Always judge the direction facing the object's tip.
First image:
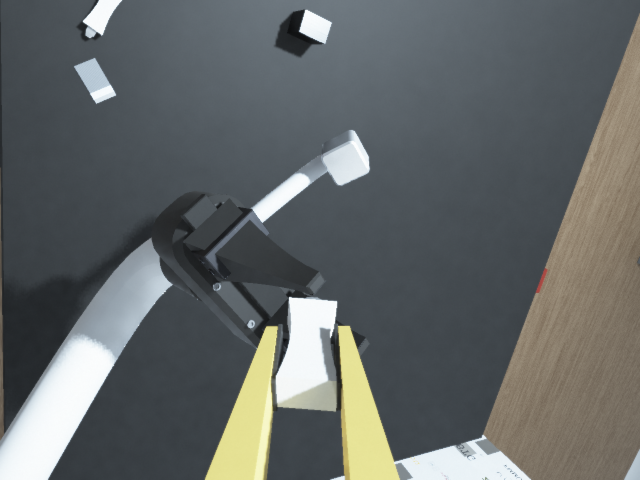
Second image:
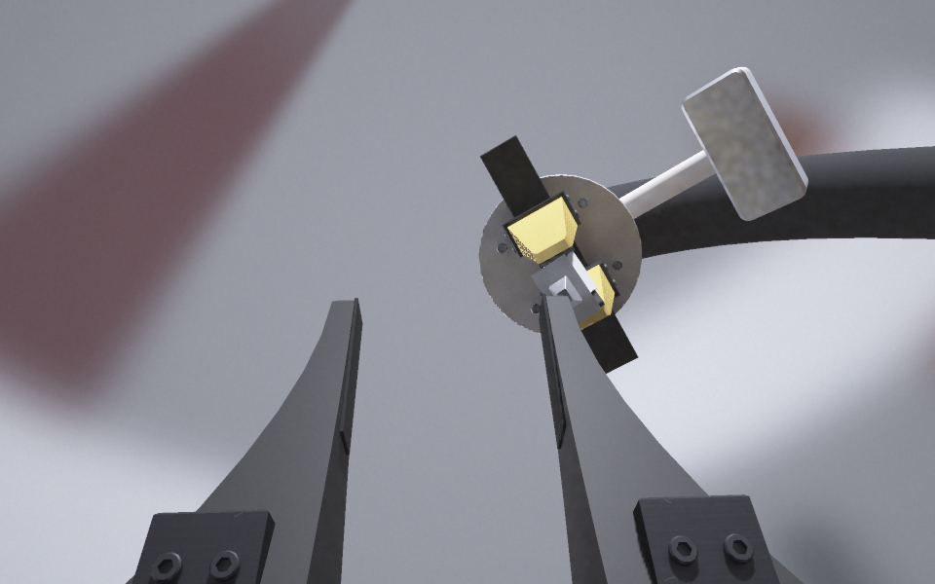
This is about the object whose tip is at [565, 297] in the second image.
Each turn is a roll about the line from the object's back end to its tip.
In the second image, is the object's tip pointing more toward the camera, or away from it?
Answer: Toward
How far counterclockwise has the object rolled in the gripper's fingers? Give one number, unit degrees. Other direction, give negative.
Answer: 5
